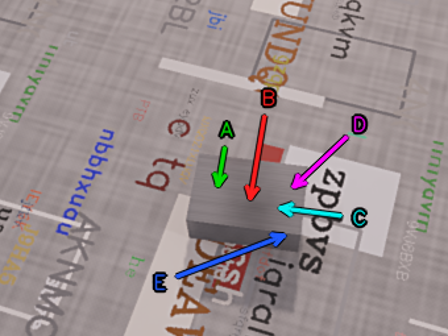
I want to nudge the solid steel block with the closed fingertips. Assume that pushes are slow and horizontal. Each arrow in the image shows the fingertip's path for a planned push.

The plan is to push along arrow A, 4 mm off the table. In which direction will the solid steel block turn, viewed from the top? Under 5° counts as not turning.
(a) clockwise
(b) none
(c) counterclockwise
c

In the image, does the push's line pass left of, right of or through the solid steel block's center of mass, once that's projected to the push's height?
Left of it

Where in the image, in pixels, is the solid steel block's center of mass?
(248, 202)

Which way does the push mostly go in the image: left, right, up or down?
down

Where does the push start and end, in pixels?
From (224, 147) to (218, 185)
